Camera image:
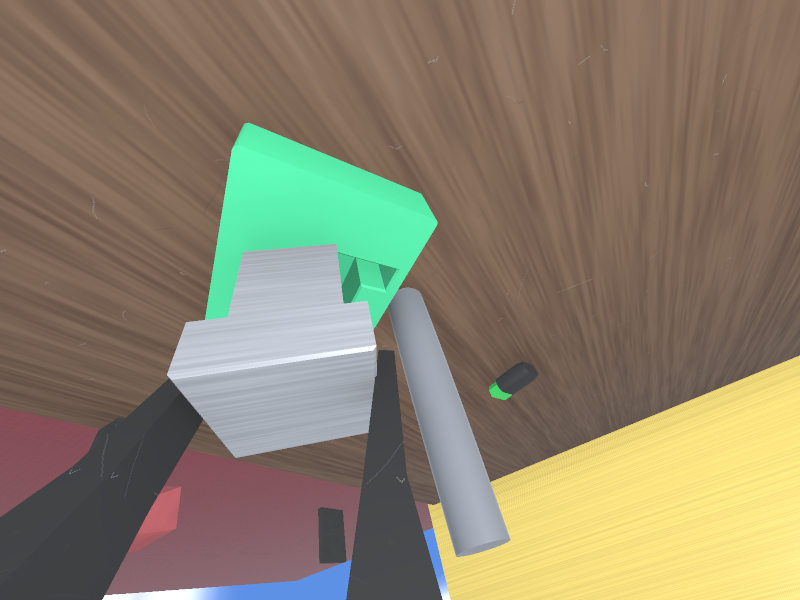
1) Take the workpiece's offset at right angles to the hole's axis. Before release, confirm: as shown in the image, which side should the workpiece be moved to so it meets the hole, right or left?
Right
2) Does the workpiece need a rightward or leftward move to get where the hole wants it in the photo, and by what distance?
Rightward, 22.8 mm
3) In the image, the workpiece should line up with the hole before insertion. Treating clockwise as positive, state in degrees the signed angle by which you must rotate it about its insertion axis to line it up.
+24.7°
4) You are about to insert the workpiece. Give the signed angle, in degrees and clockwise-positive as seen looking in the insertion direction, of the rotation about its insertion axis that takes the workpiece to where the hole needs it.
+24.7°
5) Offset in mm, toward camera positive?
7.3 mm
